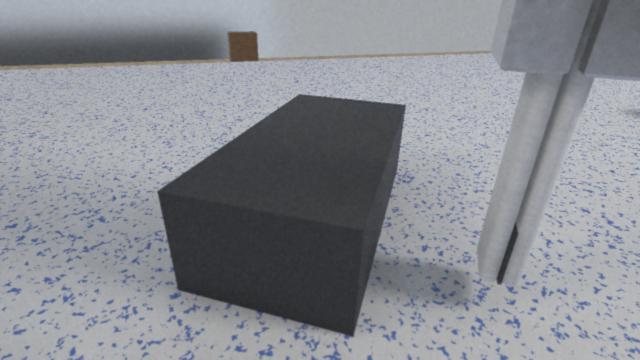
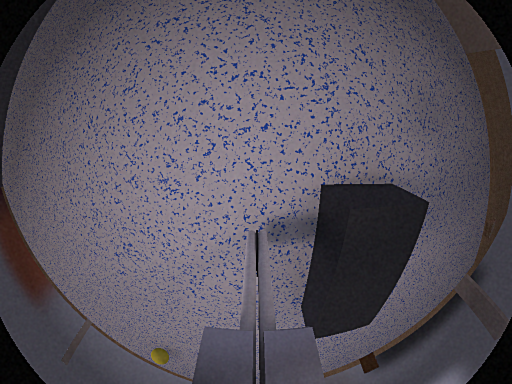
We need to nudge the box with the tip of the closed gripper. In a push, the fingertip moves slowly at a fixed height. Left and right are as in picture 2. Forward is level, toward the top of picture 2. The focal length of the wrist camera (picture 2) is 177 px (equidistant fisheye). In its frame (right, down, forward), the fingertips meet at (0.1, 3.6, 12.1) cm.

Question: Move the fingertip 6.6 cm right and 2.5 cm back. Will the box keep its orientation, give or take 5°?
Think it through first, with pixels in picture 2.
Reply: The push goes from (256, 243) to (335, 263).
In picture 2, it goes mostly right.
The center of mass is at (355, 272). Projected to the push's height, it's at (351, 265).
The push's line passes through the center of mass.
Pushing right, through the center of mass, slides it with almost no turn.
Answer: Yes
